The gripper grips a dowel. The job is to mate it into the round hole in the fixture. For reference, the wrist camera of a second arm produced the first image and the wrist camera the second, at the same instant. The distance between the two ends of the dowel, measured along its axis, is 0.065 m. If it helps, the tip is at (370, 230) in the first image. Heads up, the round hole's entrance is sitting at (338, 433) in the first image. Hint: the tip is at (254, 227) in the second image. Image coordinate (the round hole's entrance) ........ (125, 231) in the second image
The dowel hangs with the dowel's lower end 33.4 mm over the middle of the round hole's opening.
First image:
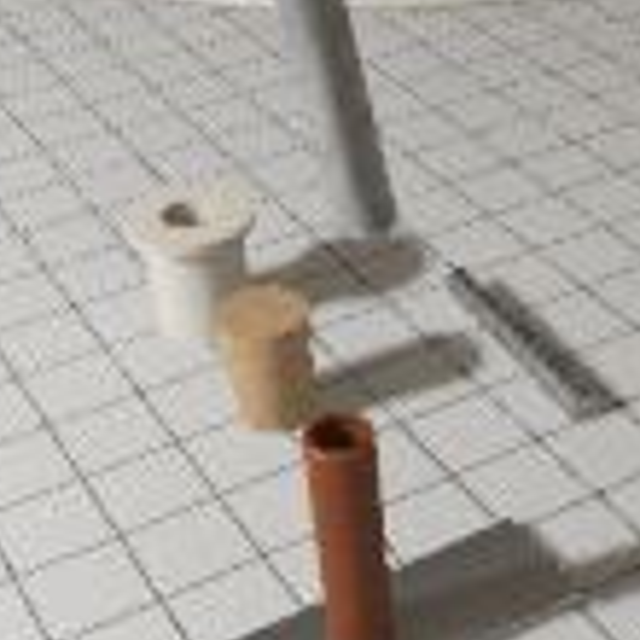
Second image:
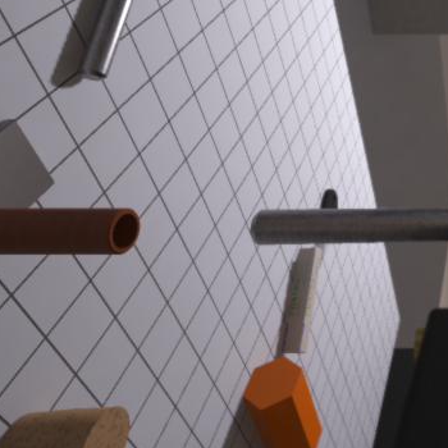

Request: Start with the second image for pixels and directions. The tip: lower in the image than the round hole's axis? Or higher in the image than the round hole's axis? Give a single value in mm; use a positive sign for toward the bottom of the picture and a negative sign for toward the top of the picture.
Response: -1
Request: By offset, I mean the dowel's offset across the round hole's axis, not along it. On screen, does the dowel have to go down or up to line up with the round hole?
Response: Down
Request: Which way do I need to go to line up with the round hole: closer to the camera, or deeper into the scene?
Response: Deeper into the scene.
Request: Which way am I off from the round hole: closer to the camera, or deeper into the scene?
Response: Closer to the camera.
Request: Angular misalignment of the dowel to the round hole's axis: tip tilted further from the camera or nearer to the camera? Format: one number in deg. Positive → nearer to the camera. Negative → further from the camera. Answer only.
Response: +9
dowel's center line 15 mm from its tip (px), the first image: (339, 113)
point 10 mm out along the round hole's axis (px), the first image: (331, 374)
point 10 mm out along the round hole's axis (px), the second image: (168, 231)
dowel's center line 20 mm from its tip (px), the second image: (350, 225)
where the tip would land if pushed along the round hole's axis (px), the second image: (100, 227)
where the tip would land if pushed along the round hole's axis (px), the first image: (389, 445)
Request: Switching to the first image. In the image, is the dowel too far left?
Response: No
